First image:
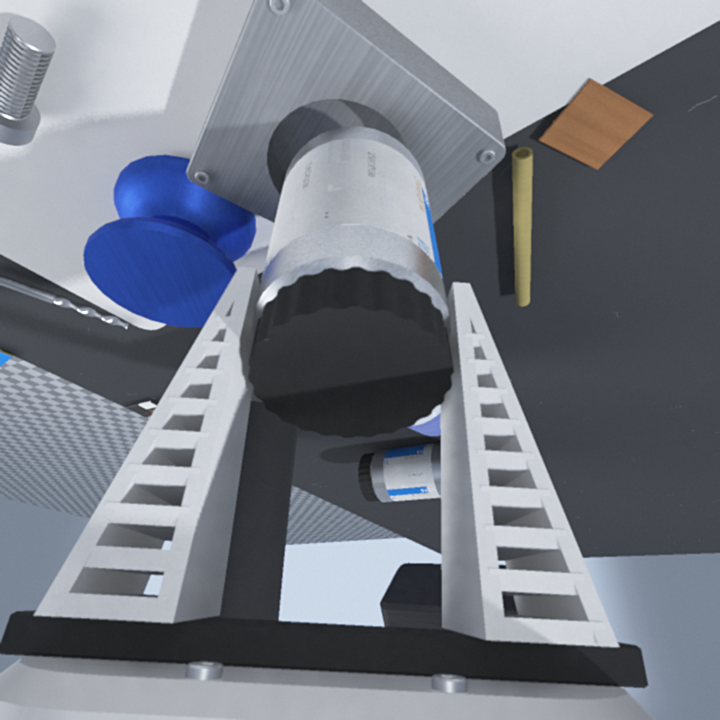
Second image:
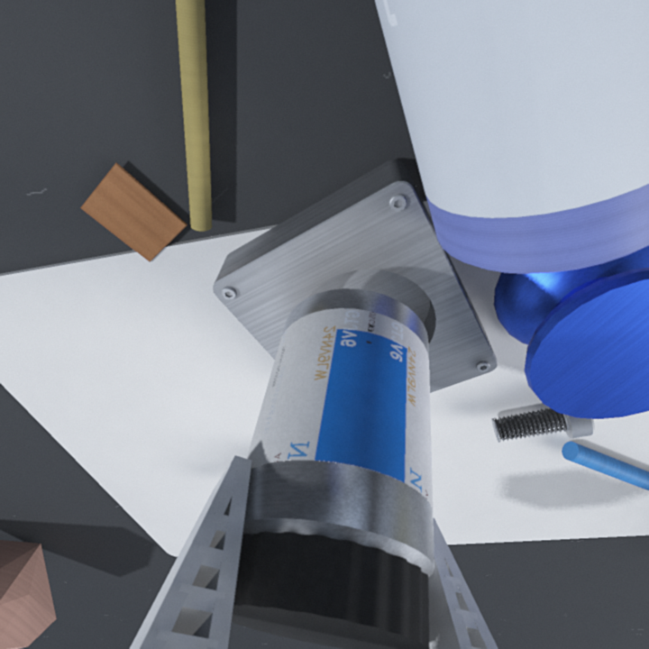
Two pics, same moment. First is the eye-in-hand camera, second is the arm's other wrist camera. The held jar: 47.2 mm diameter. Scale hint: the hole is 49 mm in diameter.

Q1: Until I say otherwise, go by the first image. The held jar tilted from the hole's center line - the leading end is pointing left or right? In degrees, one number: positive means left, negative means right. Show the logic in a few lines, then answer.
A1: Leading end at (354, 197)
50 mm back along its center line: (352, 293)
If it were straight, that would be at (347, 316)
The difference has a component of 3.1 px right
At about 3.68 px/mm, that's 3.1 / 3.68 = 0.8 mm
Its rear end leans asin(0.8 / 50) = 1° that way, so its leading end points left
Answer: 1
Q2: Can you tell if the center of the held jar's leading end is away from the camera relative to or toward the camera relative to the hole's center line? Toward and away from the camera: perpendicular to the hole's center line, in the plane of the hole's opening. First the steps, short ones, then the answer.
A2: The first image: leading end at (354, 197), hole at (338, 170)
The second image: leading end at (355, 337), hole at (366, 327)
Let g be the gap along the axis, d the offset away from the first image's camera, and s the offset to the right in the first image
s ≈ 6.2 mm
In the first image it looks 7.7 mm out along the axis: 0.59 g + 0.8 d - 0.02 s = 7.7
In the second image it looks 2.9 mm out along the axis: 0.63 g - 0.63 d - 0.46 s = 2.9
Solving: g = 10.9 mm, d = 1.8 mm
Answer: Away
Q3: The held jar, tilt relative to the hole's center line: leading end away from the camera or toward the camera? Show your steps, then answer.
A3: If it were straight, the held jar would be seen about 39° from end-on
It's seen about 29° from end-on
Its rear end leans 39 - 29 = 10° toward the camera, so its leading end points away from the camera
Answer: Away
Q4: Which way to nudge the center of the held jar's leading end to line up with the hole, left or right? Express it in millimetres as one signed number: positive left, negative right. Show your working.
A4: Leading end at (354, 197), hole at (338, 170)
Gap along the axis ≈ 10.8 mm
Pushed straight in, it lands at (356, 176)
Its miss has a component of 18.0 px right
Scale that way ≈ 2.89 px/mm
Offset = 18.0 / 2.89 = 6.2 mm
Answer: 6.2
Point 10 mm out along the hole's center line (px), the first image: (336, 189)
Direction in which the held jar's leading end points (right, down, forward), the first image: [0.00, -0.74, 0.67]
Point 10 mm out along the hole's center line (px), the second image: (367, 346)
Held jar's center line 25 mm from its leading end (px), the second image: (346, 401)
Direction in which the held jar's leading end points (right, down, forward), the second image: [0.15, -0.73, 0.67]
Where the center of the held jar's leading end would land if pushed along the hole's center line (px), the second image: (354, 317)
